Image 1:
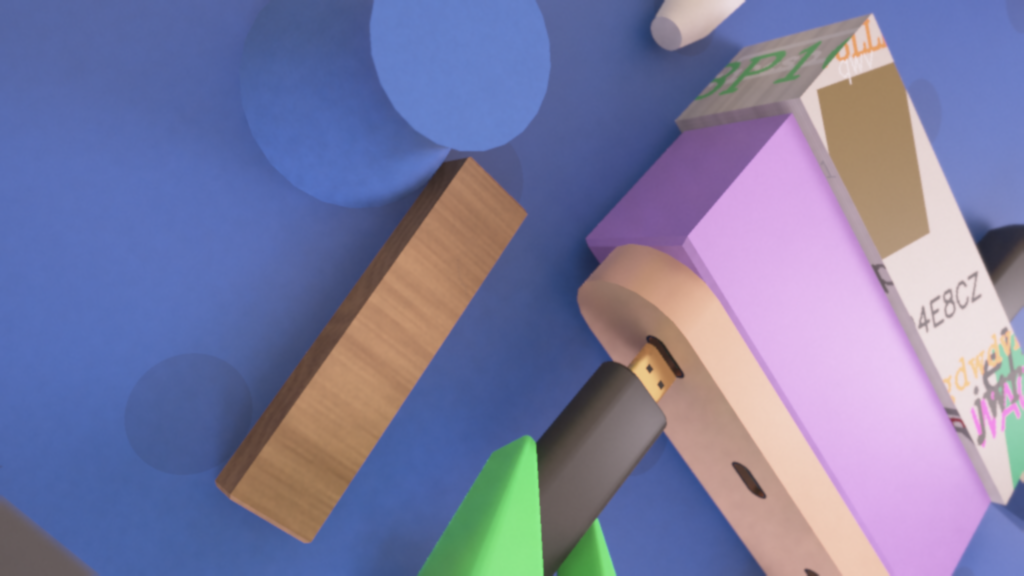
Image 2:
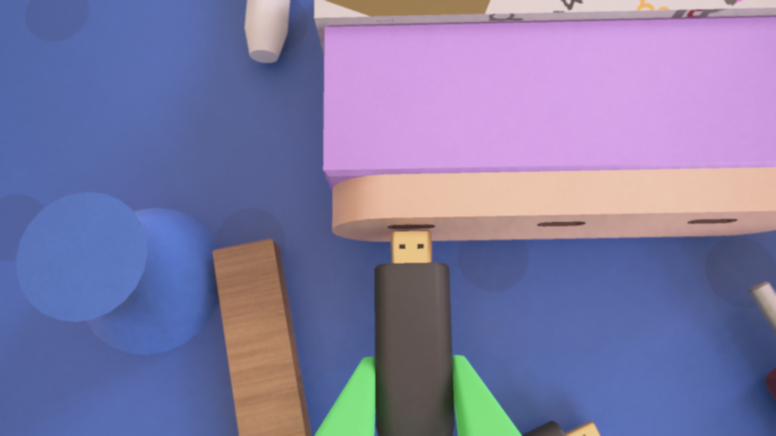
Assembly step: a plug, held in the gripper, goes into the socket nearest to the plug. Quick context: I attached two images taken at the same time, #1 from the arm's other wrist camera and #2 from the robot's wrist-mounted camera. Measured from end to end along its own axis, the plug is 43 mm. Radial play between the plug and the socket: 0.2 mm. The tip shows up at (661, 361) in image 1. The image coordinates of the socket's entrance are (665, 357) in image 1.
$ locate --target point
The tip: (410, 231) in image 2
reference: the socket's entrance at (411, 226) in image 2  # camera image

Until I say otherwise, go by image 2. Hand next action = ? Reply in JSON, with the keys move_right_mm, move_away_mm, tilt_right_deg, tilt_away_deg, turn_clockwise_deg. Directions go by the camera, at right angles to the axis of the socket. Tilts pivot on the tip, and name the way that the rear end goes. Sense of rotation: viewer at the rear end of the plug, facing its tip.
{"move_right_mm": 0.1, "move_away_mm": 0.0, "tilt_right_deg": 0, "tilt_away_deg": 0, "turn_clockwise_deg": 0}
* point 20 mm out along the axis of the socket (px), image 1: (590, 450)
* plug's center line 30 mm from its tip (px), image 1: (545, 506)
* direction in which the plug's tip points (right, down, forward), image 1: [0.63, -0.67, 0.39]
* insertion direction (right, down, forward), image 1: [0.63, -0.67, 0.38]
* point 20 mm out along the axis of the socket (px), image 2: (413, 325)
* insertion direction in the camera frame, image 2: [-0.01, -0.97, 0.23]
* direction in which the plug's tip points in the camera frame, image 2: [-0.01, -0.97, 0.23]
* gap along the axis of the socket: 1 mm
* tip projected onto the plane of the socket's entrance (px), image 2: (410, 226)
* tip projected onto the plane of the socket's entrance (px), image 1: (665, 356)
